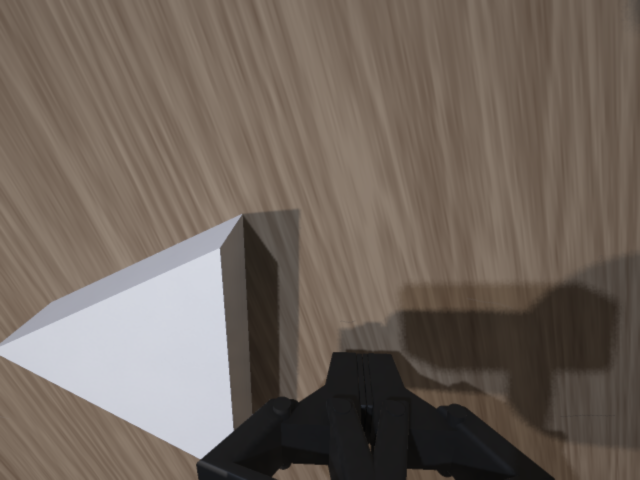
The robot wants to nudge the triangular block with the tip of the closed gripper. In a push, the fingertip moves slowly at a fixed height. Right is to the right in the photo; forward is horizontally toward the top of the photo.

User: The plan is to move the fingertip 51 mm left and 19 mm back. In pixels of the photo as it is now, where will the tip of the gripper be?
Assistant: [208, 410]

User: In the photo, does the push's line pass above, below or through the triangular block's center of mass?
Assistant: Below it

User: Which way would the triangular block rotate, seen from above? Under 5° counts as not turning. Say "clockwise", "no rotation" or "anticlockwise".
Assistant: clockwise
